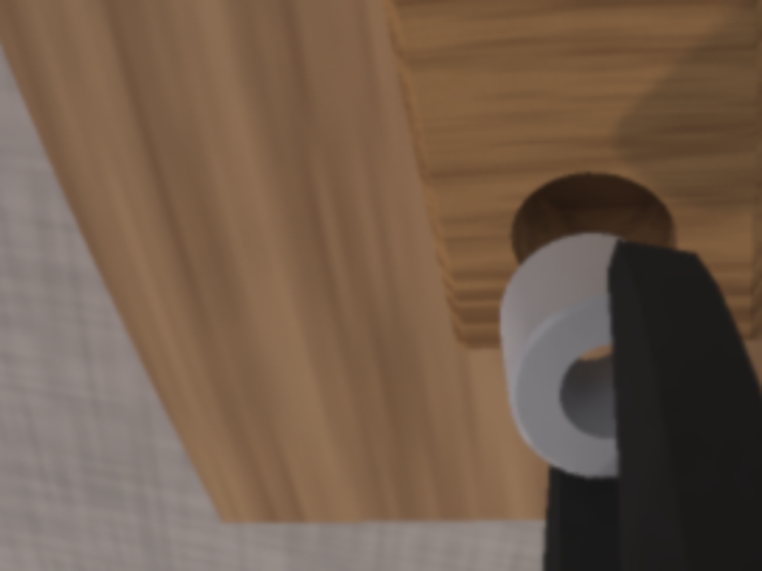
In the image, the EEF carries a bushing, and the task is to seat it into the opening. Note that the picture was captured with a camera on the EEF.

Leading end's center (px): [588, 317]
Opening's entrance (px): [593, 240]
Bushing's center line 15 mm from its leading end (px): [608, 379]
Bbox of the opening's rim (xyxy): [510, 172, 676, 303]
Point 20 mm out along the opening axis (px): [586, 359]
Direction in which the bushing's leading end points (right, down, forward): [-0.11, -0.50, 0.86]
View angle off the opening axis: 38 degrees
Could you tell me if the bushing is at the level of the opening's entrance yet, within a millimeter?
No
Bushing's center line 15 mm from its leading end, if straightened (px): [582, 420]
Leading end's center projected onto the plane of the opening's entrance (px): [593, 240]
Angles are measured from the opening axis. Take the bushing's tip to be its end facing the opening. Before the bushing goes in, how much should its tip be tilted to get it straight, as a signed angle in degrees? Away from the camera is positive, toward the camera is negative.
-19°
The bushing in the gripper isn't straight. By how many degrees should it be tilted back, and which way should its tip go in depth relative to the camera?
19°, tip toward the camera
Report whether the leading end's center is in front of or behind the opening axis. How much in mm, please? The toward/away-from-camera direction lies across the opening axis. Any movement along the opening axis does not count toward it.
0.0 mm
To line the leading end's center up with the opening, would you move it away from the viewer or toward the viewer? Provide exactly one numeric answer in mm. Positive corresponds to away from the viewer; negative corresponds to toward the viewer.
0.0
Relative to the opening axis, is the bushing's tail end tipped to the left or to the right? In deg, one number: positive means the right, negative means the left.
8
